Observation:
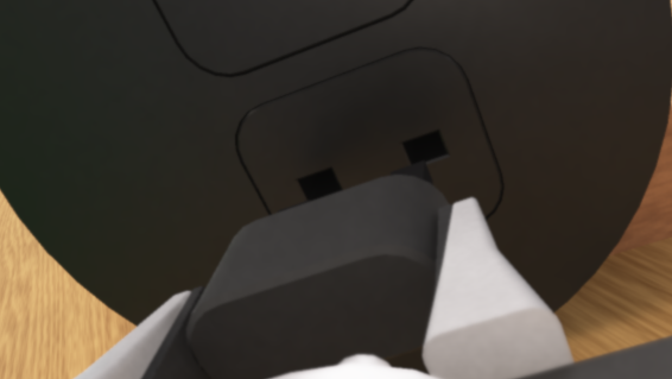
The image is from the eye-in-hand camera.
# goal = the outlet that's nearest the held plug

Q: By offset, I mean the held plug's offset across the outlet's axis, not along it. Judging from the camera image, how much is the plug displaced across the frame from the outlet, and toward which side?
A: 2 mm toward the left
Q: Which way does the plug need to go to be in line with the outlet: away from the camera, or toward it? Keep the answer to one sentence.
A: It needs to go toward the camera.
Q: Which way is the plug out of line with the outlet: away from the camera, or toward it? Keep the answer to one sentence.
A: It is out of line away from the camera.
